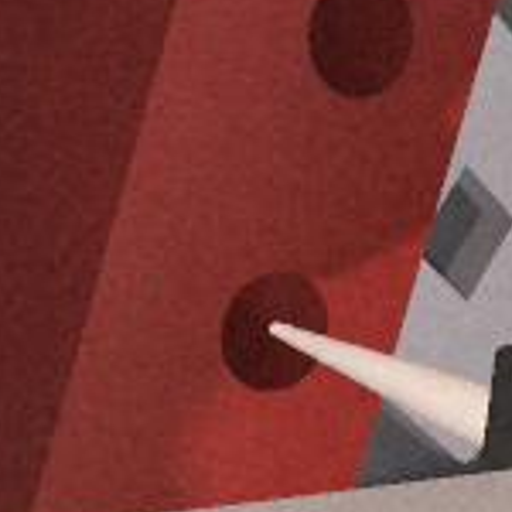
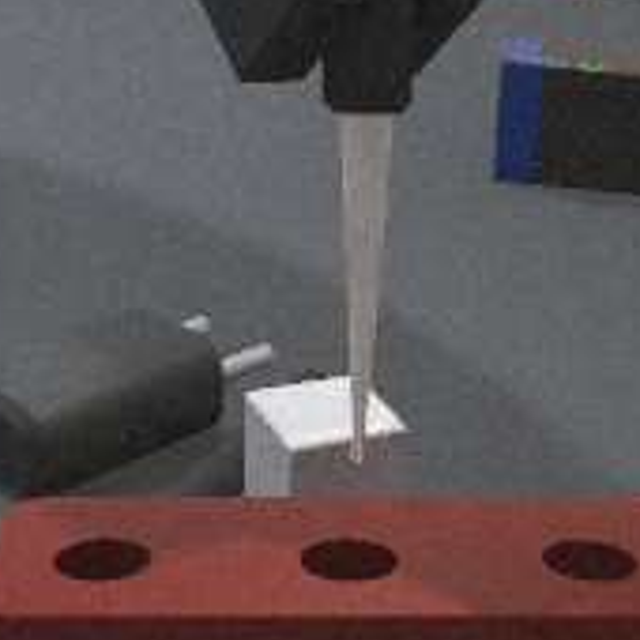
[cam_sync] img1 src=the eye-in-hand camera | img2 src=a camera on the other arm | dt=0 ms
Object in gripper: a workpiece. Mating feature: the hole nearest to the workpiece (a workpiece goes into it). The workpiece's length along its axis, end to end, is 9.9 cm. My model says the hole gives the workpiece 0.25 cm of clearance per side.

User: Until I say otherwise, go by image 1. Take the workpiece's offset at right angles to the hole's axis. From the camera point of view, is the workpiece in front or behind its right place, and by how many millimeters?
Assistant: In front, 6 mm
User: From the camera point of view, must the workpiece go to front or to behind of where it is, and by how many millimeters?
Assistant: To behind, 6 mm
